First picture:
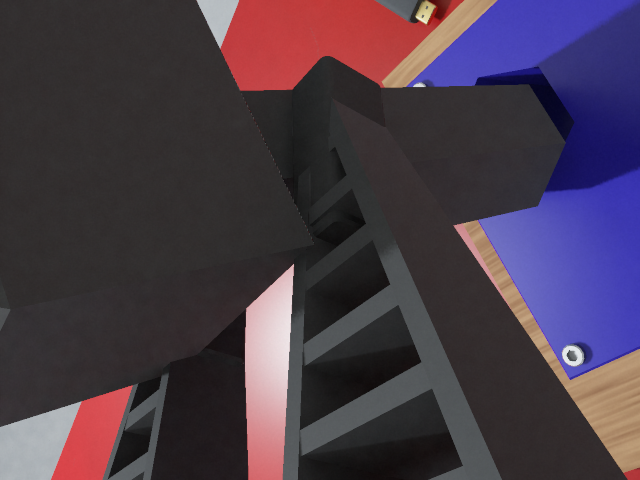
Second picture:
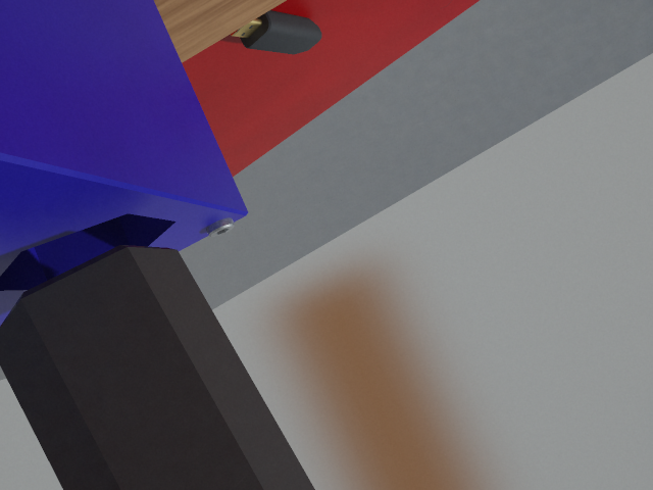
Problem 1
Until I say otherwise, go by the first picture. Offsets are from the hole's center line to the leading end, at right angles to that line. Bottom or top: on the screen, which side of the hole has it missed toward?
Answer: bottom

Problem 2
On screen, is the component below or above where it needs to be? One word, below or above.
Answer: below

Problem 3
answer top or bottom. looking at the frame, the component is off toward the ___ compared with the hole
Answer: bottom

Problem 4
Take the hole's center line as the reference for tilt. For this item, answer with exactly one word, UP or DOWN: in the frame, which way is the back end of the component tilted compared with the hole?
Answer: DOWN

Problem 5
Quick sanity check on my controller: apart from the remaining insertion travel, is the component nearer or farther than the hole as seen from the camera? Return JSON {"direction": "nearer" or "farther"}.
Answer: {"direction": "nearer"}

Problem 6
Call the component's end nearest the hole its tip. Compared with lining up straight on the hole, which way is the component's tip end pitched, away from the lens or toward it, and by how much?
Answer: Toward the lens, 6°

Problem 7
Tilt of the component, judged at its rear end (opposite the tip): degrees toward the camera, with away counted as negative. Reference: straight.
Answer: -6°

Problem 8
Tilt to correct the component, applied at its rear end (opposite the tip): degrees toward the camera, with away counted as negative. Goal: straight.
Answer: 6°
